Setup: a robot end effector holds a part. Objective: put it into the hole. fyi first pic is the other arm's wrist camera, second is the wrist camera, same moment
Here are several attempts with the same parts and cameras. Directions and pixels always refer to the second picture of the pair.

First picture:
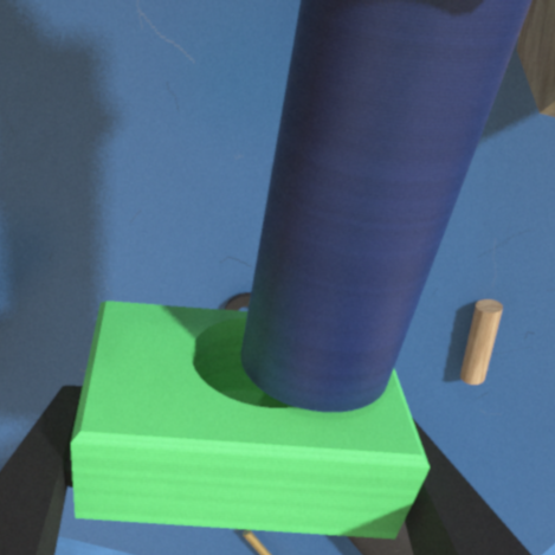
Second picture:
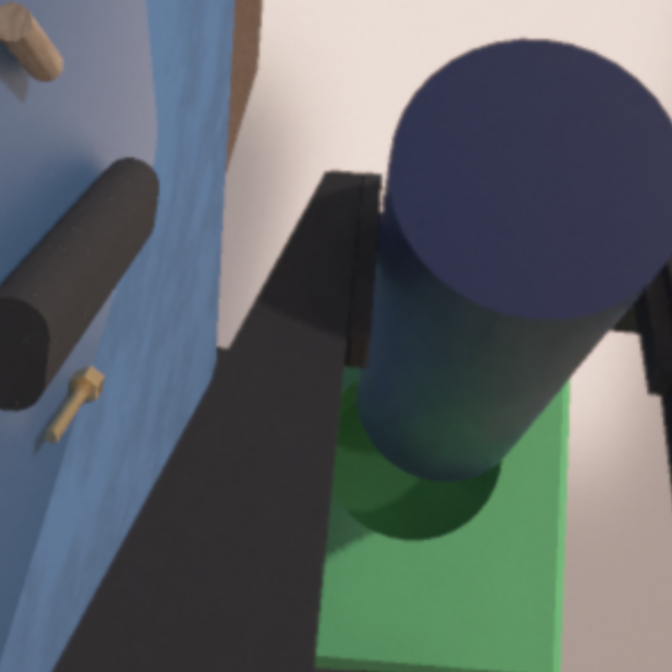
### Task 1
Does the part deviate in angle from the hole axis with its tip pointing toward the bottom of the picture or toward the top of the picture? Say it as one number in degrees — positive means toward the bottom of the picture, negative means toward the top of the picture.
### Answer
0.0

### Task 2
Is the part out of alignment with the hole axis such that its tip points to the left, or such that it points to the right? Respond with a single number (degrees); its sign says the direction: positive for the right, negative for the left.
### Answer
0.0
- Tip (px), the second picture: (443, 394)
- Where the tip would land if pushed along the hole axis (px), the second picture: (441, 398)
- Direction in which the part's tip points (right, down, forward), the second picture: [-0.06, 0.32, 0.95]
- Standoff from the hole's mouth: 3 mm

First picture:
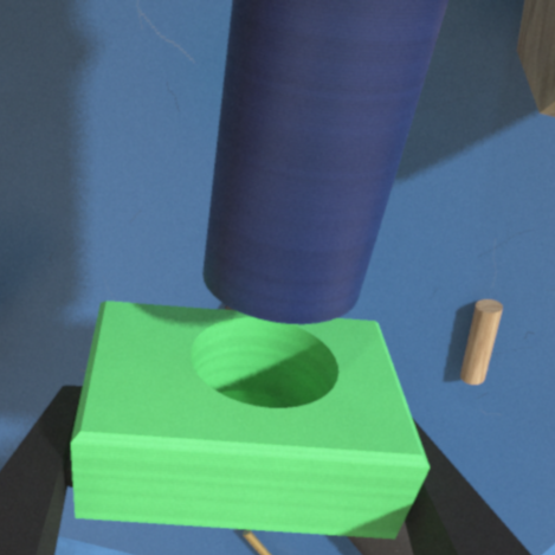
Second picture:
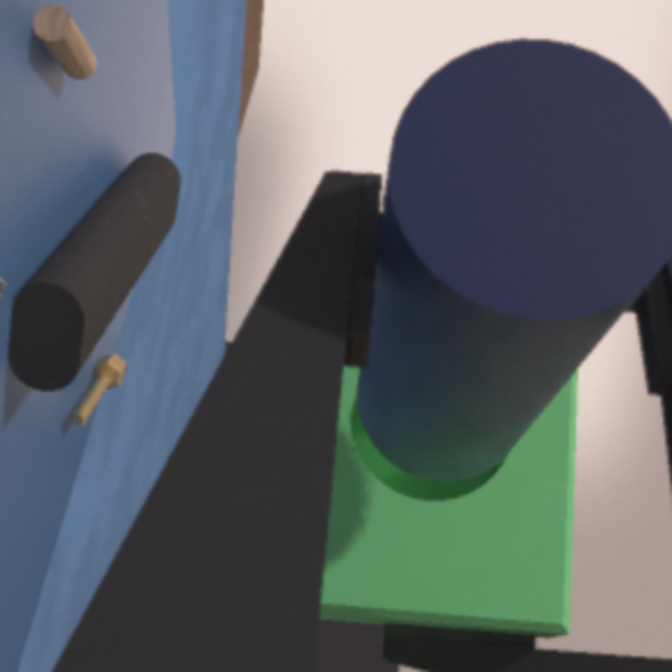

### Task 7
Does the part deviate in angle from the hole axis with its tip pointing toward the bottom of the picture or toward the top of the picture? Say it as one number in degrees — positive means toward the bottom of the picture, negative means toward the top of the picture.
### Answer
0.0

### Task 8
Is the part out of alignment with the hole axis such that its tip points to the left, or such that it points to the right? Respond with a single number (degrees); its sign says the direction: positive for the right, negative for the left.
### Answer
0.0
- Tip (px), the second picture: (443, 394)
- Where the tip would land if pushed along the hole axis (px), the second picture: (433, 417)
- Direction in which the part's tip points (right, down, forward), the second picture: [-0.06, 0.32, 0.95]
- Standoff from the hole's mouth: 18 mm

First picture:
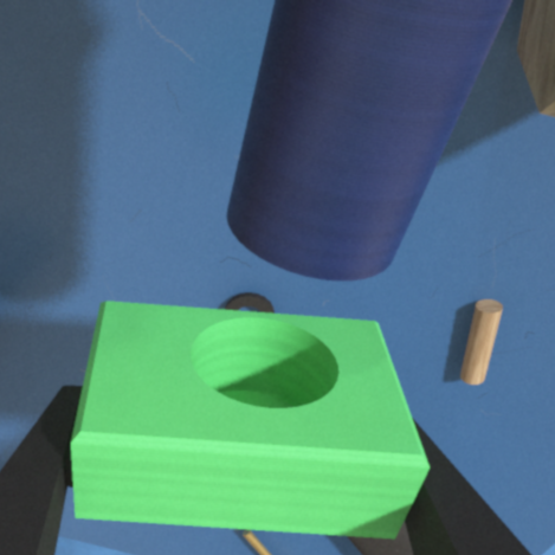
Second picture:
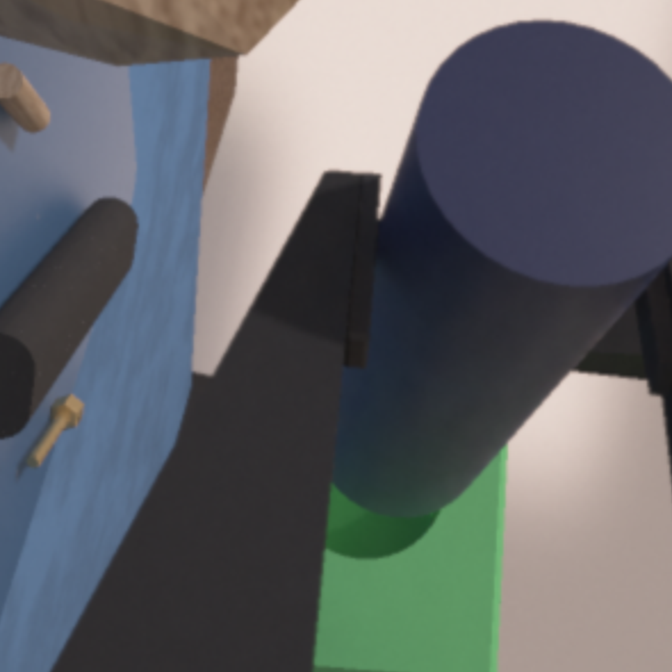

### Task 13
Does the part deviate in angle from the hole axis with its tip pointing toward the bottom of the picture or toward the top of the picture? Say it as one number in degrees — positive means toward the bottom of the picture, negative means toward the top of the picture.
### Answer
4.4

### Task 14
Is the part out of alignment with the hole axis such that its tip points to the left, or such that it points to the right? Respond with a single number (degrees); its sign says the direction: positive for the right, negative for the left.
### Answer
-4.8
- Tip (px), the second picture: (400, 429)
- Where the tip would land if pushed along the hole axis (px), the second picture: (386, 464)
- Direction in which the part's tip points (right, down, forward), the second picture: [-0.16, 0.40, 0.90]
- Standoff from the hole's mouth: 29 mm
